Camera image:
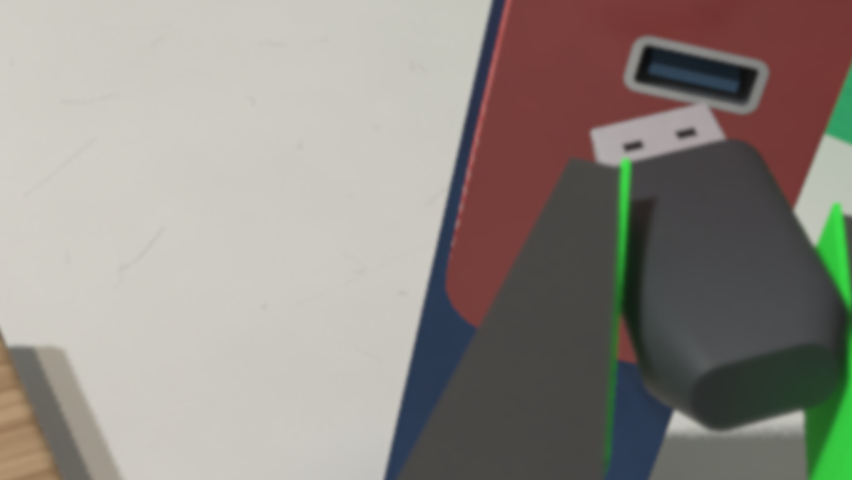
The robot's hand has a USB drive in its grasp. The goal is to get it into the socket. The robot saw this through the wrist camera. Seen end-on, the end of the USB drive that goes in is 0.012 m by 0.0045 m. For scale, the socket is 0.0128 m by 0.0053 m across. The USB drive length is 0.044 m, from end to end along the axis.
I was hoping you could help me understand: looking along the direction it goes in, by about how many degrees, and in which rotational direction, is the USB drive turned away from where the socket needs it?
22° counterclockwise
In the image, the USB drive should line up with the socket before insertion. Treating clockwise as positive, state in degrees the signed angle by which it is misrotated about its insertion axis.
-22°
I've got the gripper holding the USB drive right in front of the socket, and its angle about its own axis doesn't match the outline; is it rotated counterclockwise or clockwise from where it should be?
It's rotated 22° counterclockwise from where it should be.
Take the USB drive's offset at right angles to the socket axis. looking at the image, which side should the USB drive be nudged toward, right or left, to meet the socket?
right
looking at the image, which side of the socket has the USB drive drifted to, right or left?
left
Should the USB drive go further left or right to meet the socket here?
right
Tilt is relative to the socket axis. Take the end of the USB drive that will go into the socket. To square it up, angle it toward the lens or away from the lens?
Toward the lens
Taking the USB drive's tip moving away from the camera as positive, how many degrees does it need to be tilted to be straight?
-12°
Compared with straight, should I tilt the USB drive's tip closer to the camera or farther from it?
Closer to the camera.
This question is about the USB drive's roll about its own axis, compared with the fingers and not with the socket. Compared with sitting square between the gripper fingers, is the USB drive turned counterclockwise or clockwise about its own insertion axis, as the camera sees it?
Counterclockwise
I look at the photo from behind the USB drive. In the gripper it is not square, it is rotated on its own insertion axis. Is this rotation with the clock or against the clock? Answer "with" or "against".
against
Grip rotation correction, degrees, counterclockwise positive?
-24°
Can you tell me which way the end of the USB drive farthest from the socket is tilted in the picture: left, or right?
Right
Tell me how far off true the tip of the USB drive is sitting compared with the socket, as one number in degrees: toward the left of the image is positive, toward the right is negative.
13°
